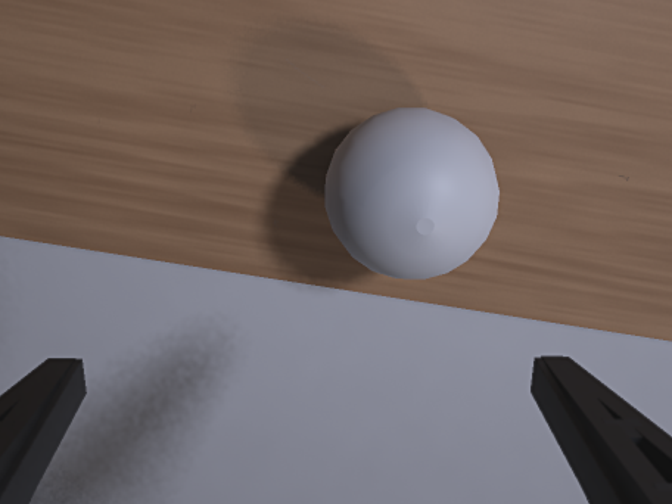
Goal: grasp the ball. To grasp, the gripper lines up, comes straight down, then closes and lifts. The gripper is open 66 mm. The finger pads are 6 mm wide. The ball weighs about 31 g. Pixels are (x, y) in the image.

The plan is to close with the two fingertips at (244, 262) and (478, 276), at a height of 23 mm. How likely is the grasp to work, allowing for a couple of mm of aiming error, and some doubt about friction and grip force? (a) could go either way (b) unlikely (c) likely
b
